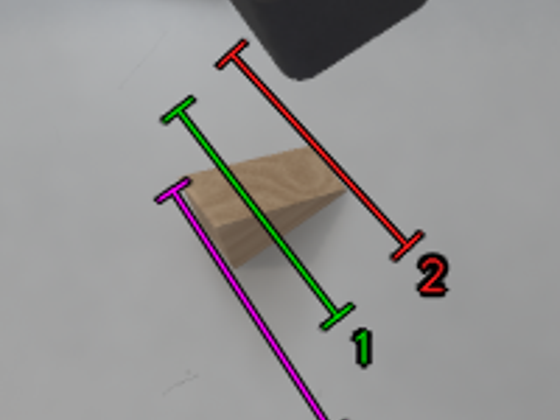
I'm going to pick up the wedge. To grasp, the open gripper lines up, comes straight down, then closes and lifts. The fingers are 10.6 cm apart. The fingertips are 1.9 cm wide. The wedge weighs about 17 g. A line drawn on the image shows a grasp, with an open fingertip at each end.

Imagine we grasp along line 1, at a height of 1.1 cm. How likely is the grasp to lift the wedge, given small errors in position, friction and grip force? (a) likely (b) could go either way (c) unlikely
a
